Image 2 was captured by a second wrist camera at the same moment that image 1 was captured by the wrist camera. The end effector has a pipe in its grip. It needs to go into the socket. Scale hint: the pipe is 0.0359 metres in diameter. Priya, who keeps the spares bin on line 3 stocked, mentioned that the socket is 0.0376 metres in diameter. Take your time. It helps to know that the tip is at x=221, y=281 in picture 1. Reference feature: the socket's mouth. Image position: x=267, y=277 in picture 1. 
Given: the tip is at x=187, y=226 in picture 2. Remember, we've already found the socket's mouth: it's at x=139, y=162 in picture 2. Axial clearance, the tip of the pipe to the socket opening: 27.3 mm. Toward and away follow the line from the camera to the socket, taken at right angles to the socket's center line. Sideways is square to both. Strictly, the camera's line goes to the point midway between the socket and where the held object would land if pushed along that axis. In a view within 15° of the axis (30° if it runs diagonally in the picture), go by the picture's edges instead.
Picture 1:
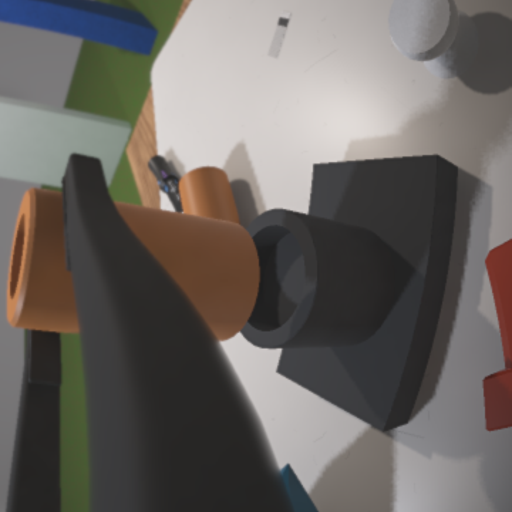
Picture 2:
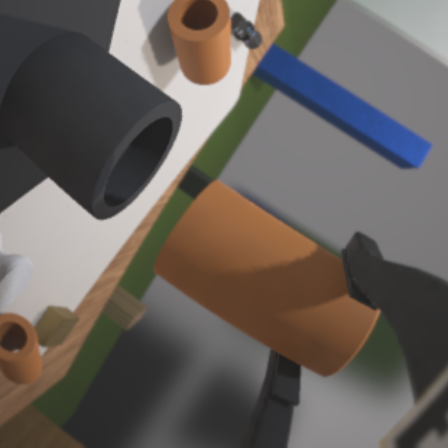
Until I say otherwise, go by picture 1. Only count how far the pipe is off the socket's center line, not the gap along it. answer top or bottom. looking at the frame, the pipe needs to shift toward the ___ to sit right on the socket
top
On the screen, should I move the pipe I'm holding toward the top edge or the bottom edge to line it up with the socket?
top
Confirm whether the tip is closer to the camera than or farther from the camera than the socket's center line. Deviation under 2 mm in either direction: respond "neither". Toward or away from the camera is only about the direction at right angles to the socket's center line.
Closer
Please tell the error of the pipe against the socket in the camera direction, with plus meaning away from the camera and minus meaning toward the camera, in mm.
-10.7 mm
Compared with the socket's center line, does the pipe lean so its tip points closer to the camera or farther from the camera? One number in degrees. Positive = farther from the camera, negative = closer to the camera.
0
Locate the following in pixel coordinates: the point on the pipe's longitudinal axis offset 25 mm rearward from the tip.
x=147, y=273
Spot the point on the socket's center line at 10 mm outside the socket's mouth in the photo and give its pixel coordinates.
x=246, y=275
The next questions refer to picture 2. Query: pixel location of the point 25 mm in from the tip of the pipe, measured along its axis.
x=254, y=272
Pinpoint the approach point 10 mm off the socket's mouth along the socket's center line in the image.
x=162, y=179
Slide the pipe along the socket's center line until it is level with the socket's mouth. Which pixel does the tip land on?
x=120, y=176
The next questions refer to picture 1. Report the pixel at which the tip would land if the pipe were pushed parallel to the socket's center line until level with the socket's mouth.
x=286, y=287
